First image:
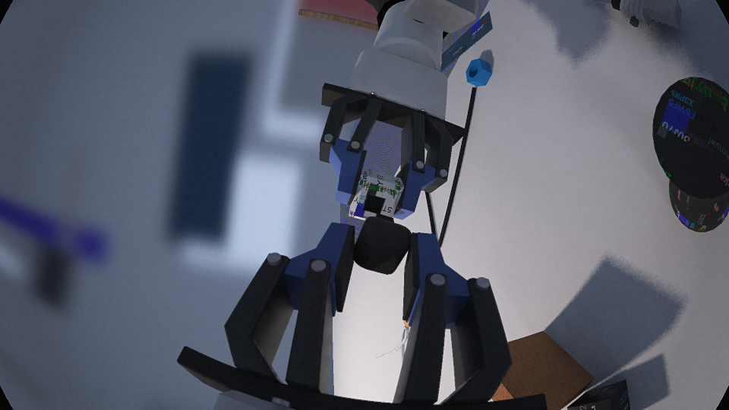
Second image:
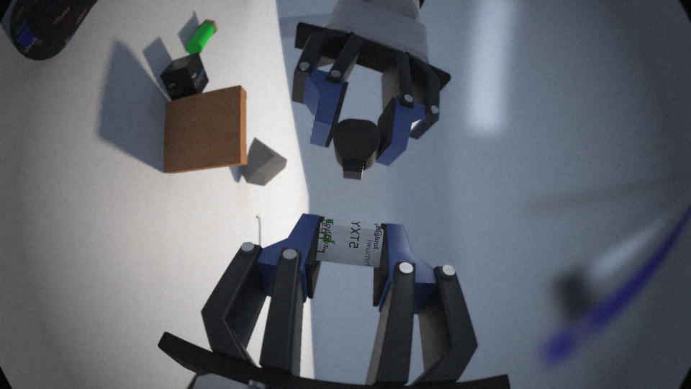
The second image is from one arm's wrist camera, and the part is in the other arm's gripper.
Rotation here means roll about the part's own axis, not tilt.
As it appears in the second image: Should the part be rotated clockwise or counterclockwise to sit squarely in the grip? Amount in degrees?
16° clockwise
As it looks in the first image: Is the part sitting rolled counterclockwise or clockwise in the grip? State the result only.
clockwise
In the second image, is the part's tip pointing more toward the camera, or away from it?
toward
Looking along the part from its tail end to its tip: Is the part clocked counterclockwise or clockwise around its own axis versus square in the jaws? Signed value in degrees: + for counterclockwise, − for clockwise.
-16
